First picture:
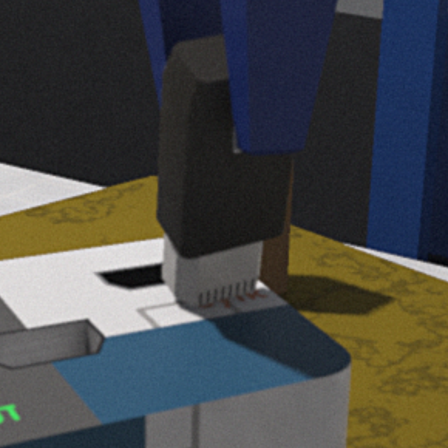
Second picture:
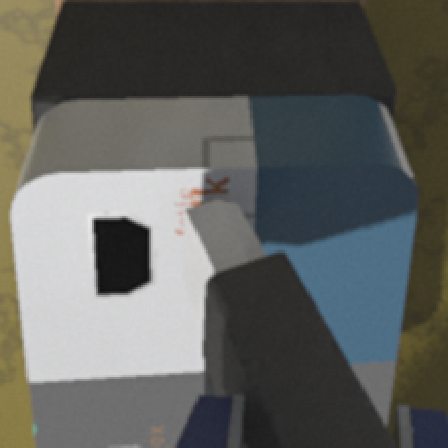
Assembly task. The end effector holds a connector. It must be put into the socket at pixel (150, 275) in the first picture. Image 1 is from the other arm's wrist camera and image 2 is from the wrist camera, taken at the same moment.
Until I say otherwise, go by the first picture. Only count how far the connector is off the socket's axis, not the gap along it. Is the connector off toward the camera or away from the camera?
toward the camera
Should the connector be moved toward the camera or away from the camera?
away from the camera
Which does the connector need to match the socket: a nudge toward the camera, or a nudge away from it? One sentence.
It needs a nudge away from the camera.
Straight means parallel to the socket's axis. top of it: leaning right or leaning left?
right
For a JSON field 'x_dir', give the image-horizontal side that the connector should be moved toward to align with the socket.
left
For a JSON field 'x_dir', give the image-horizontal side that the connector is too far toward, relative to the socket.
right
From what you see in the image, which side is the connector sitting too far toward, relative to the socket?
The right
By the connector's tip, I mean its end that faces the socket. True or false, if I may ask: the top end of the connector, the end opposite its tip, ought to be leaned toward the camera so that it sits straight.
False
